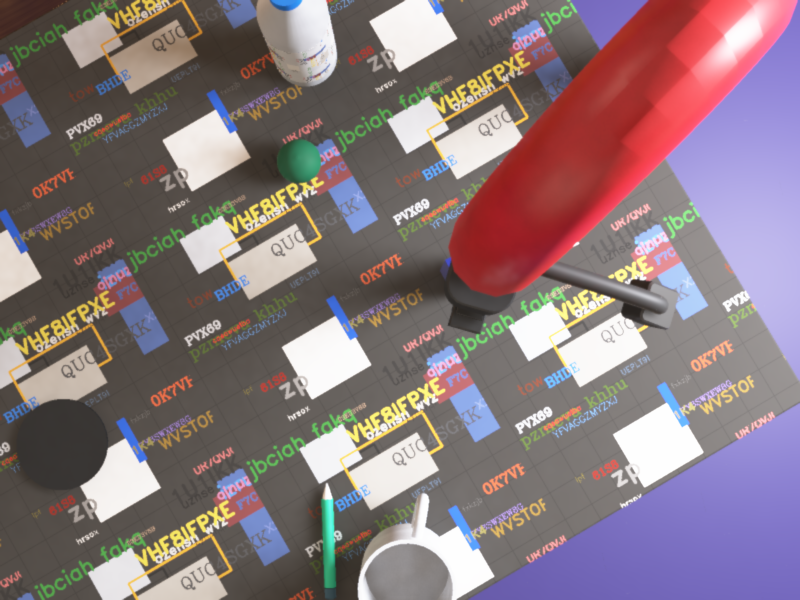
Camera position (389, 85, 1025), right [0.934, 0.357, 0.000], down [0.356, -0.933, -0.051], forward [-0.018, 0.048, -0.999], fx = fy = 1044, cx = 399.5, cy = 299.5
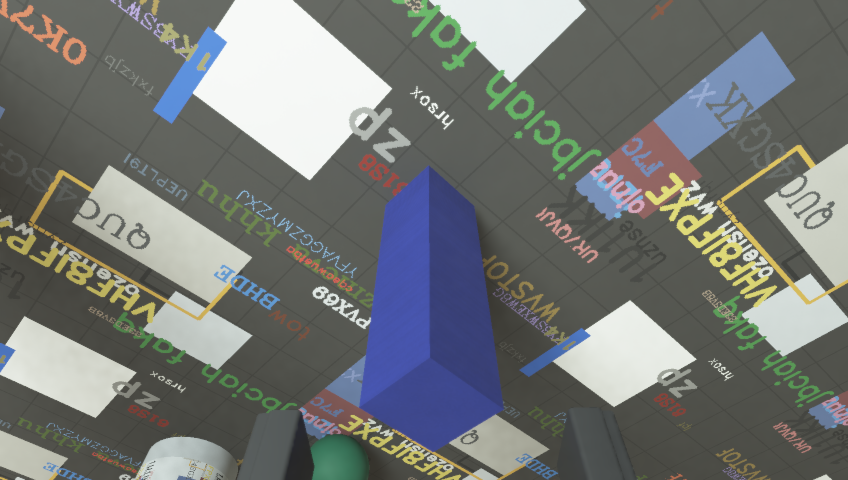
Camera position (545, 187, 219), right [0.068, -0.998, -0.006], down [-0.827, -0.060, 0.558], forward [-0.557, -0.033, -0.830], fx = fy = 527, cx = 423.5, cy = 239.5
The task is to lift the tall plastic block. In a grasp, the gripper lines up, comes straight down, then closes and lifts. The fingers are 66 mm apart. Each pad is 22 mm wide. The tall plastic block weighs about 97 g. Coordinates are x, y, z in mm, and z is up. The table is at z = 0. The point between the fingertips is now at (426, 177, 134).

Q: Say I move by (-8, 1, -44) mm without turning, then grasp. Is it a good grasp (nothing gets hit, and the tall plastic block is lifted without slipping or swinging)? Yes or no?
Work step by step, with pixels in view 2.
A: Open fingertips: (332, 341) and (527, 339)
Their height above the table: 90 mm
Way in: clear.
The fingers overlap it by 28 mm from their tips.
Width at the pads: 42 mm
Once gripped, the pads press on it head-on.
Weight: about 97 g
Center of mass: (430, 282), 0 mm horizontally from the middle of where it's gripped
The pads can hold that.
Answer: Yes

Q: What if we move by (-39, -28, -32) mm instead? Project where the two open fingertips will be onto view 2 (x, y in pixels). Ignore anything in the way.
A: (409, 433) and (596, 431)
